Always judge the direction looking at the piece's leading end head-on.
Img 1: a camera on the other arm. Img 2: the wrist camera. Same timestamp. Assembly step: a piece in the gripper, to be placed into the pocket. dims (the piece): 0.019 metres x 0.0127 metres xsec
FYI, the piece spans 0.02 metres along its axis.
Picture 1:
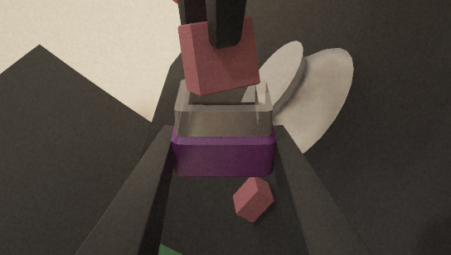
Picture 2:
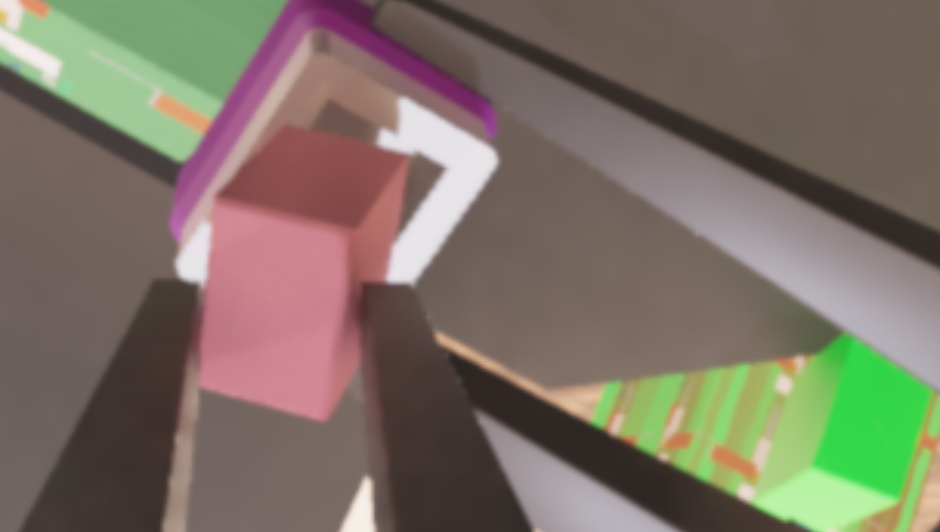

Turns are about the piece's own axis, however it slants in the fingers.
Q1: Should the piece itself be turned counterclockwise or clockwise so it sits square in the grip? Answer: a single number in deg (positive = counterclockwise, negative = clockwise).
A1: -6
